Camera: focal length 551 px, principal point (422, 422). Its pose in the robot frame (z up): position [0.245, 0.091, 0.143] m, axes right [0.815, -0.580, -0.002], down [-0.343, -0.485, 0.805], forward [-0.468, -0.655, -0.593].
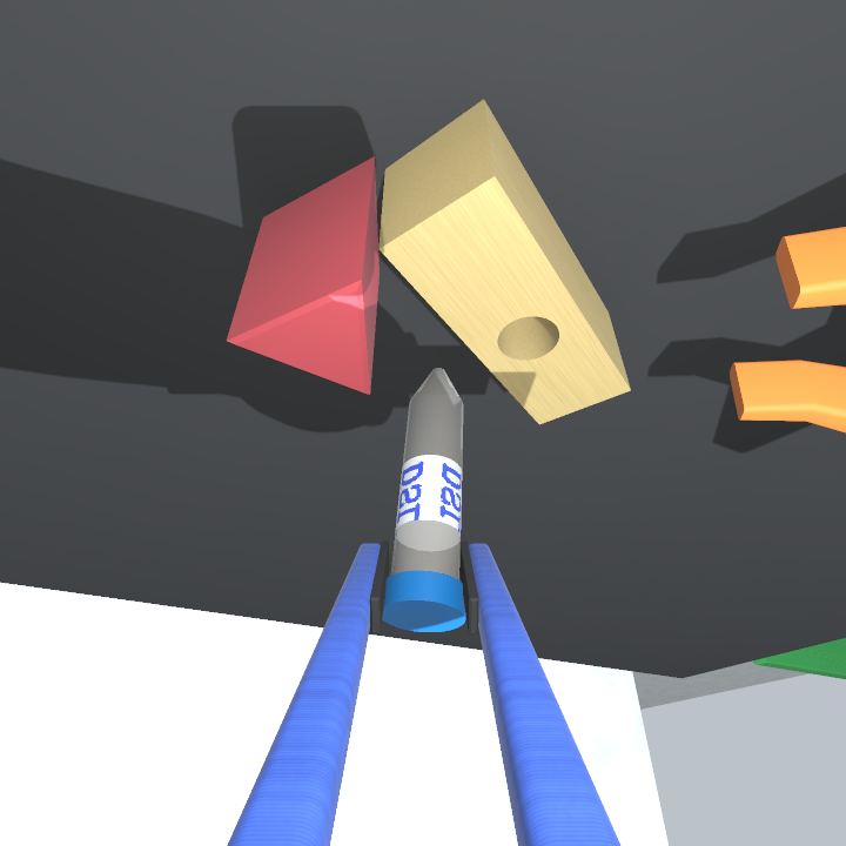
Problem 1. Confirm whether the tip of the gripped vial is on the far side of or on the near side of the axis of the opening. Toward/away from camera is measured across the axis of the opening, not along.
near side

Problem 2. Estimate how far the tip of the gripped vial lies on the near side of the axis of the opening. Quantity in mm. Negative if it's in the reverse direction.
3.9

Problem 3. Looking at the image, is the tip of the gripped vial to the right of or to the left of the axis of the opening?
left

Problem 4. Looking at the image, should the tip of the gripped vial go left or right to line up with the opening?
right

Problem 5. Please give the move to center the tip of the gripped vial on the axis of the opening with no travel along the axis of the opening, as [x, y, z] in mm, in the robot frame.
[21.1, -15.1, 0.0]

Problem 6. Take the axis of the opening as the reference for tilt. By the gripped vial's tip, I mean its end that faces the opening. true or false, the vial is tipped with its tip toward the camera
false

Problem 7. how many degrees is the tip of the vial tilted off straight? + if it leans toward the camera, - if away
-4°

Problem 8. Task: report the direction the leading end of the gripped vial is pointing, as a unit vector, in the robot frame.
[0.02, -0.08, -1.00]

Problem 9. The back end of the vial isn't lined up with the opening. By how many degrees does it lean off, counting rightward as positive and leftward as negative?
-3°

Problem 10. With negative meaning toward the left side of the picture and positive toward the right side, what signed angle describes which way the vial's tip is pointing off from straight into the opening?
+3°

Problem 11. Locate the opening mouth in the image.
(528, 339)

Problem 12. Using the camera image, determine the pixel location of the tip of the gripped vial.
(438, 372)

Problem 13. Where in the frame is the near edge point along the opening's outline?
(528, 316)

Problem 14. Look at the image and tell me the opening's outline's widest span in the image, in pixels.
62 px

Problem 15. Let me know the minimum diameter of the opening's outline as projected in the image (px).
43 px

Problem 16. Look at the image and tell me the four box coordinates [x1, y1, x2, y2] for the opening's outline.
[497, 316, 559, 360]

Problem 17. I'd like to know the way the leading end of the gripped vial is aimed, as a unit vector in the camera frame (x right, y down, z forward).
[0.07, -0.77, 0.64]

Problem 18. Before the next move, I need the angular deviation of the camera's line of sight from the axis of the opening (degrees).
46 degrees

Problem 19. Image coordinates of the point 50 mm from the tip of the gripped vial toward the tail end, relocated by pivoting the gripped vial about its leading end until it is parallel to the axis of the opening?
(441, 542)

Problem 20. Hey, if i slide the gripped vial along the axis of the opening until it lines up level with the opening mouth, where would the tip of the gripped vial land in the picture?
(438, 339)

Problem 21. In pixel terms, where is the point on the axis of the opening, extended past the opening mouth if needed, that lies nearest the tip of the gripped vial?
(533, 372)
